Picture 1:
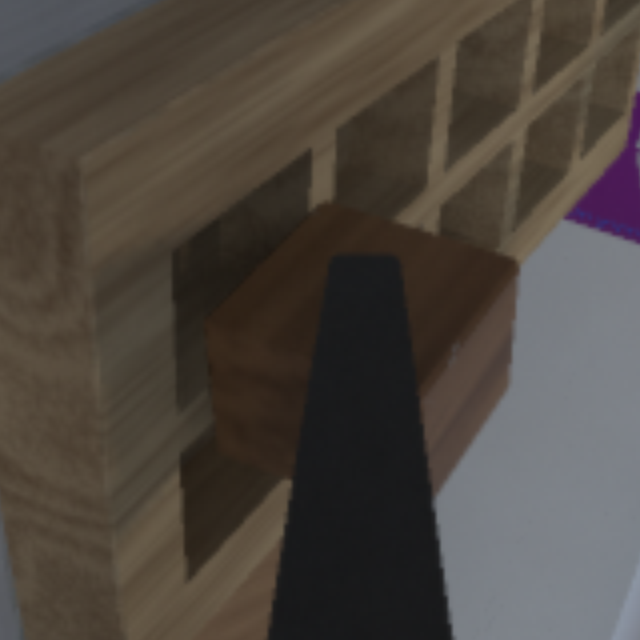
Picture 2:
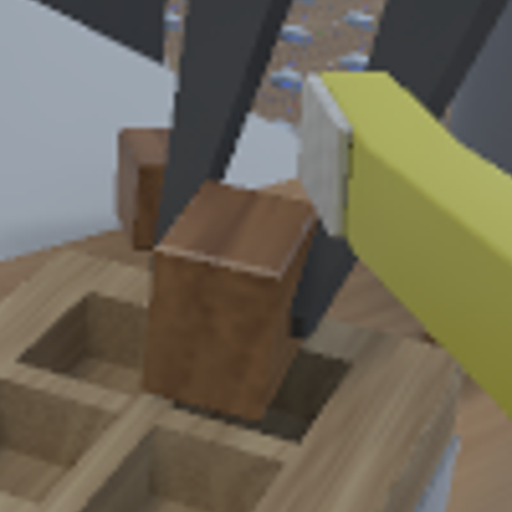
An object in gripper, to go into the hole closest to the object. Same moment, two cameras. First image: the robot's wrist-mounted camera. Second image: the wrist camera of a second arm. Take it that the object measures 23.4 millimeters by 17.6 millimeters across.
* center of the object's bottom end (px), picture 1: [266, 322]
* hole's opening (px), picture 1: [245, 277]
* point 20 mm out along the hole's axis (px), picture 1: [417, 340]
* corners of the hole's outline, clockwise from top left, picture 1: [171, 252], [312, 145], [306, 297], [177, 416]
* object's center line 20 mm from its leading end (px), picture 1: [436, 381]
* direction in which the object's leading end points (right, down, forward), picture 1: [-0.91, -0.31, 0.28]
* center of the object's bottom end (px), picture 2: [223, 369]
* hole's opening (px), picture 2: [264, 384]
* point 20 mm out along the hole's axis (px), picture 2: [279, 262]
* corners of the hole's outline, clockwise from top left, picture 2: [233, 330], [354, 362], [298, 444], [168, 407]
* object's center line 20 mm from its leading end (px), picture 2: [238, 247]
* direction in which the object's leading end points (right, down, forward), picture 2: [-0.03, 0.92, 0.40]
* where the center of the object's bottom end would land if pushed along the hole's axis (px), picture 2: [222, 378]
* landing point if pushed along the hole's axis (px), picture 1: [253, 317]
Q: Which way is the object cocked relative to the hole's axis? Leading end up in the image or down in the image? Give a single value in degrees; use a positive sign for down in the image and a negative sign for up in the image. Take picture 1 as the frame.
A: 2
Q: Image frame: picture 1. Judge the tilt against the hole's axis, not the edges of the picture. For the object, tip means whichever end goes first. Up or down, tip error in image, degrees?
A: Down 2°
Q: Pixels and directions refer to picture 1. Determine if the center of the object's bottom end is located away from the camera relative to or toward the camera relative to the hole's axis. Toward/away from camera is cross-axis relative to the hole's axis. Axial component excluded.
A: away
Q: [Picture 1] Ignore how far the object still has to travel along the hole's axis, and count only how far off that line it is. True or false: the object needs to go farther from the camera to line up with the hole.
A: False
